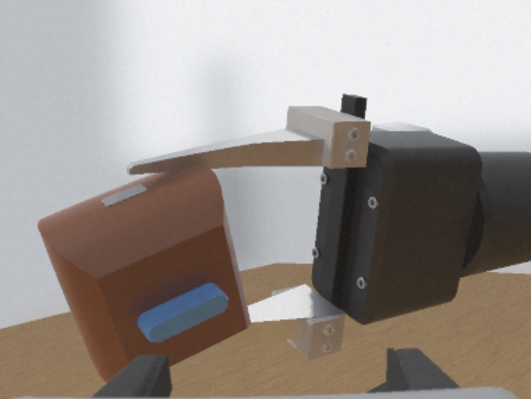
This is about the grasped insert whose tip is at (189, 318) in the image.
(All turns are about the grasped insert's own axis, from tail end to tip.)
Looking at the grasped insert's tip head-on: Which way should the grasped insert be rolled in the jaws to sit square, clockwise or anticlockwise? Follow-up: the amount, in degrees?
15° clockwise
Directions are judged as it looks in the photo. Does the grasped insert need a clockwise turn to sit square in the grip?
Yes
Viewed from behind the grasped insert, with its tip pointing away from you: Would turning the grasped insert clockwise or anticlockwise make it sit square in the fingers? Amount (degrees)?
15° anticlockwise
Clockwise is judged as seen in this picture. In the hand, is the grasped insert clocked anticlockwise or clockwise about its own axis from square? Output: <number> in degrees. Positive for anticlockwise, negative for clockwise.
15
